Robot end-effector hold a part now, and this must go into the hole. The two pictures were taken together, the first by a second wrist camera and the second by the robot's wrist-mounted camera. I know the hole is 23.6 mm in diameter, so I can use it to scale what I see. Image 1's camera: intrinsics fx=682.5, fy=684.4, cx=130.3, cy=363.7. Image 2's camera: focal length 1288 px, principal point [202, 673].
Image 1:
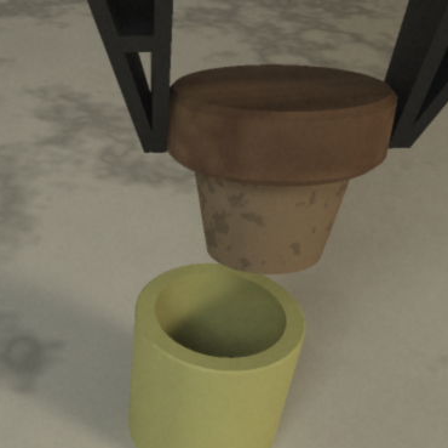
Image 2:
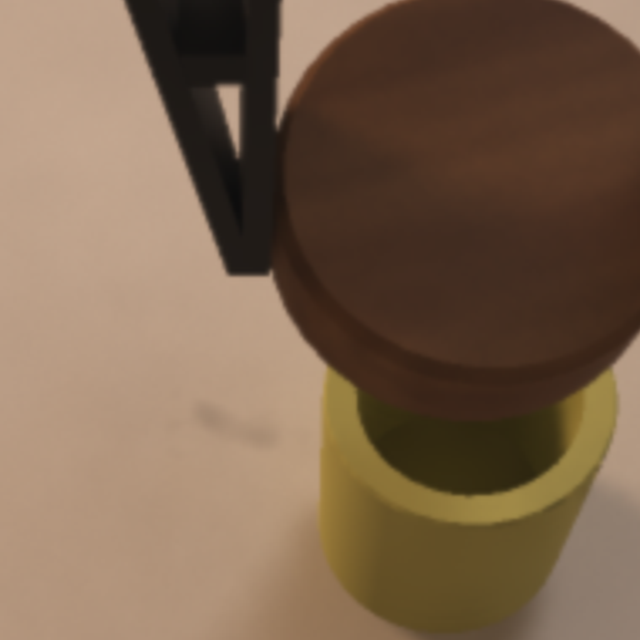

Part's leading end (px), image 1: [263, 249]
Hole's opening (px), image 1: [220, 312]
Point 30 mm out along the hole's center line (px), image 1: [247, 156]
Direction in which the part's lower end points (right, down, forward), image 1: [0.02, 0.83, 0.56]
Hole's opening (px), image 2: [469, 394]
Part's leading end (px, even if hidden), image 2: [431, 317]
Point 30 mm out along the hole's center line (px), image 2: [514, 202]
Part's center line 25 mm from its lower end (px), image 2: [486, 176]
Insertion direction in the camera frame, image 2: [0.07, 0.33, 0.94]
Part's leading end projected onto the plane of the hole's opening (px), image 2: [418, 395]
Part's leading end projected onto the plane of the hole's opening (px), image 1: [249, 314]
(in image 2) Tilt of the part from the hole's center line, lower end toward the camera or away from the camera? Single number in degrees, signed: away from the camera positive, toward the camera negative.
9
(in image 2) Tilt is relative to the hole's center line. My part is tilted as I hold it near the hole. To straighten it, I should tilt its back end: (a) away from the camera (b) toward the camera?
a
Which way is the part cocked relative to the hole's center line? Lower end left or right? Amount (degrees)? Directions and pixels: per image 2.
Left, 6°
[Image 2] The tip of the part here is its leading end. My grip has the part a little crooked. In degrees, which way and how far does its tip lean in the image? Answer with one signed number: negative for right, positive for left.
6°
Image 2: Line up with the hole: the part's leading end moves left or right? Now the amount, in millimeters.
Right, 5.2 mm
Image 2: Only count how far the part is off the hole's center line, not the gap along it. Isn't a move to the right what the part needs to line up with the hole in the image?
Yes
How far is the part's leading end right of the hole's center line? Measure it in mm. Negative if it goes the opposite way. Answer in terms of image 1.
5.2
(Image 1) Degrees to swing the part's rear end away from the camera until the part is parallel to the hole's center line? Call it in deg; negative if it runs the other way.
-9
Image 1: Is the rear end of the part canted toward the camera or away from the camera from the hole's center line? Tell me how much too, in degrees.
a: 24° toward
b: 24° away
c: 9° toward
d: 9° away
d
